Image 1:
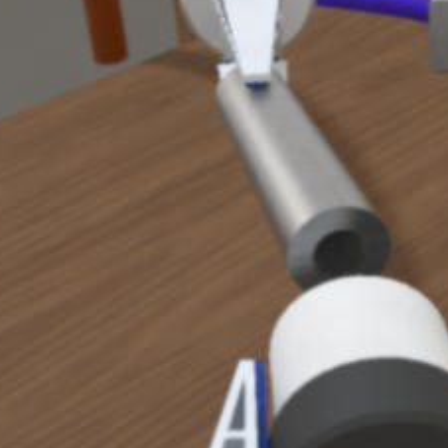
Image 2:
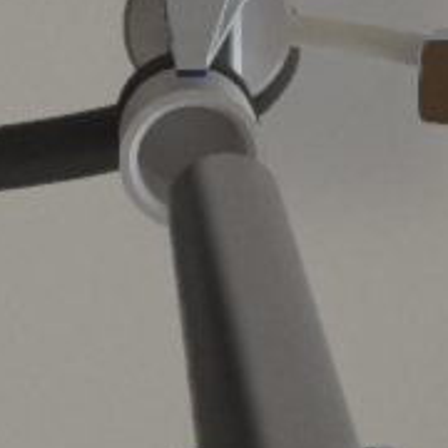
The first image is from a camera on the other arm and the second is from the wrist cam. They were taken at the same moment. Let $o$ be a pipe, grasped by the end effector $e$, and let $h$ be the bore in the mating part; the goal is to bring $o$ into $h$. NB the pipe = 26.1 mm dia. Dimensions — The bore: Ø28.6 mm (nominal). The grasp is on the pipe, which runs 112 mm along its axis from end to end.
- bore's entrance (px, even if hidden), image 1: (358, 352)
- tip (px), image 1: (339, 253)
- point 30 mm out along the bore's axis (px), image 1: (342, 277)
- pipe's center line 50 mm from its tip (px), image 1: (291, 168)
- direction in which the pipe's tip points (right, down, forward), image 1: [0.15, 0.43, -0.89]
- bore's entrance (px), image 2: (192, 161)
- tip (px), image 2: (223, 204)
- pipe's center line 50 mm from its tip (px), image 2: (251, 332)
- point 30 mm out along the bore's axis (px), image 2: (200, 199)
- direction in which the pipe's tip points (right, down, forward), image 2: [0.01, -0.50, 0.86]
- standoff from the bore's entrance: 33.1 mm
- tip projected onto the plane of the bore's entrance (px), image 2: (212, 162)
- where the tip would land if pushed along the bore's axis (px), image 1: (357, 332)
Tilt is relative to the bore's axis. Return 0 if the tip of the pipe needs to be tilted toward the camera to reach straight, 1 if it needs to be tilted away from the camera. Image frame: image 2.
1
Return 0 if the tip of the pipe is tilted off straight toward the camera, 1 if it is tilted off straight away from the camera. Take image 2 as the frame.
0
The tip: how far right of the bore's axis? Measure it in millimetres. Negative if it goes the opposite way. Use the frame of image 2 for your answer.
4.9
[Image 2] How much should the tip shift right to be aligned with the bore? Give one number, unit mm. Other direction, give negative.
-4.9
